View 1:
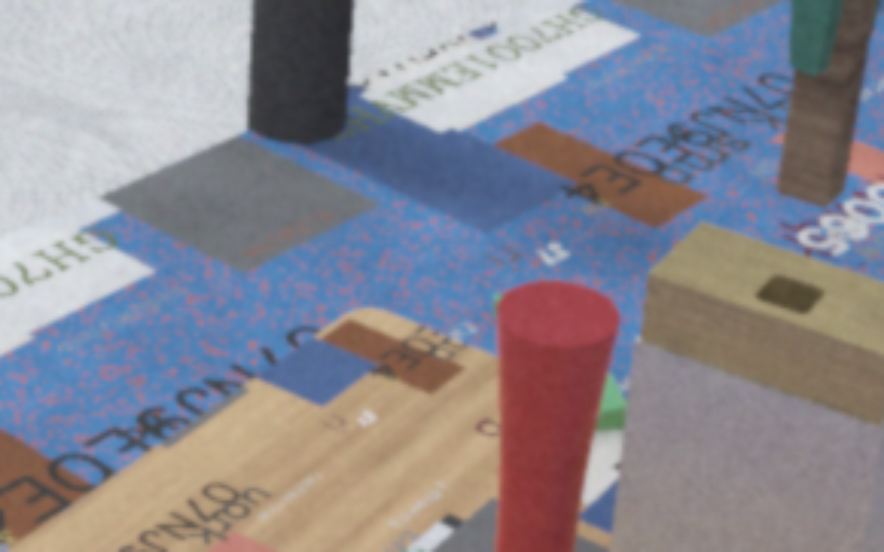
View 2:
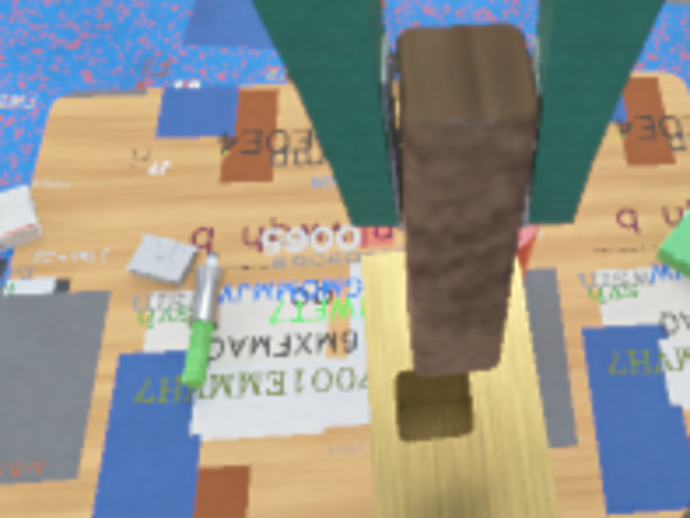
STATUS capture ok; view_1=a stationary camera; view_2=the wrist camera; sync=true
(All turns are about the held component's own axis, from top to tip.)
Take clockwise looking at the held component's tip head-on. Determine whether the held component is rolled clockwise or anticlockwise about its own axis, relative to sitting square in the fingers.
Clockwise
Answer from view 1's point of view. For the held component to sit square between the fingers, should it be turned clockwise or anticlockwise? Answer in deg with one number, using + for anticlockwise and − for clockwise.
-6
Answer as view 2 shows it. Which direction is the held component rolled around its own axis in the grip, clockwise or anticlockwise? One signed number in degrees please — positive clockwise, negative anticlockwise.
-6
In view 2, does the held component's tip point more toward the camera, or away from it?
Away
